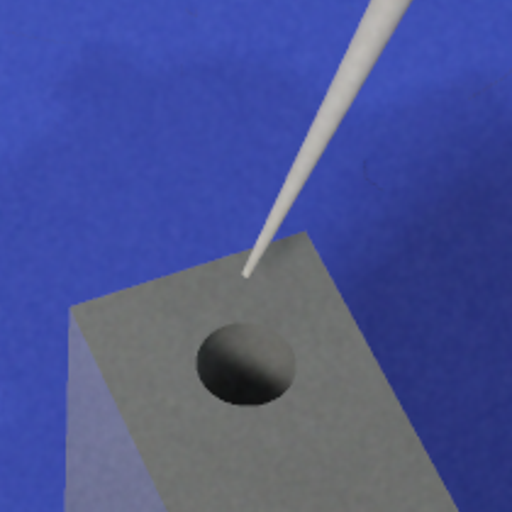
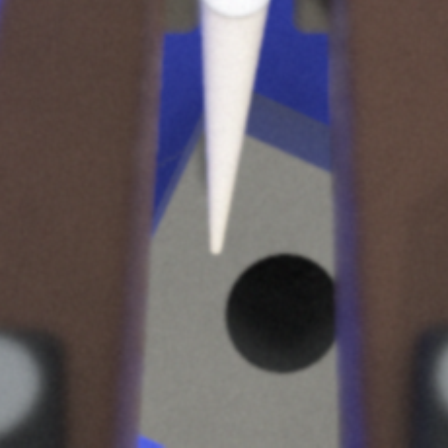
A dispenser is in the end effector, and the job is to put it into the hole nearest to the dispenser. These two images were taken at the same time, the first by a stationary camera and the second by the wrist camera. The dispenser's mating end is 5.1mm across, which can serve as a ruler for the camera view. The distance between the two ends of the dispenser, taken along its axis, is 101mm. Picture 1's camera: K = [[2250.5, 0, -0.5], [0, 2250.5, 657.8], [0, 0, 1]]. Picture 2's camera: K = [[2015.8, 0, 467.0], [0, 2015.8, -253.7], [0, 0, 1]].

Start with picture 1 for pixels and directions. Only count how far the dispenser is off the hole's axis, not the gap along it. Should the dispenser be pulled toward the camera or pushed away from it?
pulled
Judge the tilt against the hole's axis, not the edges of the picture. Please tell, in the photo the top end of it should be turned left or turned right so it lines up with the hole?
left
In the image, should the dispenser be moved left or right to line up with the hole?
Right
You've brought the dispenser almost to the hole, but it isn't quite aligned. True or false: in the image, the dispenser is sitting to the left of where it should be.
True
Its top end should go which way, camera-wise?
Toward the camera.
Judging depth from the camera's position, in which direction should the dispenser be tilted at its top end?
Toward the camera's position
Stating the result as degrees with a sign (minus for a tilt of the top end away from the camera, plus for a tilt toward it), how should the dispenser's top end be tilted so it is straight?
+23°
